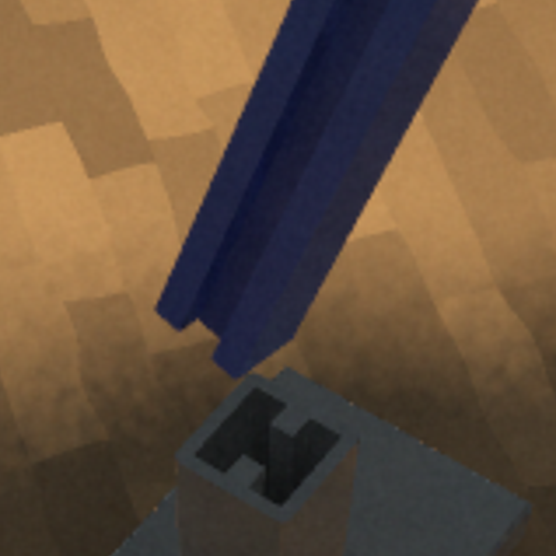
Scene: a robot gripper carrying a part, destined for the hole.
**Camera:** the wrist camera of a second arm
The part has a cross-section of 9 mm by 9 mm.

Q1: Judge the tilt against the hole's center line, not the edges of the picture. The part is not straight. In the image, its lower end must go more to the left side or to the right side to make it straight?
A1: right

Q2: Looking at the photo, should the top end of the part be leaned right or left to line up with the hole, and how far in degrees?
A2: Left, 21°

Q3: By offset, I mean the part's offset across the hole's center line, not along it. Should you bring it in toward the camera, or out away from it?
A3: In toward the camera

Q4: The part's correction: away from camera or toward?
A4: Toward the camera.

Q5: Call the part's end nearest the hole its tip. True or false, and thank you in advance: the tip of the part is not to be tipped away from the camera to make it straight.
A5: False

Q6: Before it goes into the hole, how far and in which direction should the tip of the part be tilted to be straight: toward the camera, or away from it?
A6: 8° away from the camera

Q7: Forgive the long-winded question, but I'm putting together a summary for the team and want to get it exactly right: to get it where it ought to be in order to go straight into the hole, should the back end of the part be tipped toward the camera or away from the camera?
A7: Toward

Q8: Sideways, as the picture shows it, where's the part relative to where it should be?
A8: Too far left

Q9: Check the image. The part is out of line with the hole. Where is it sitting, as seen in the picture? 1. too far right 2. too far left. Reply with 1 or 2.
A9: 2
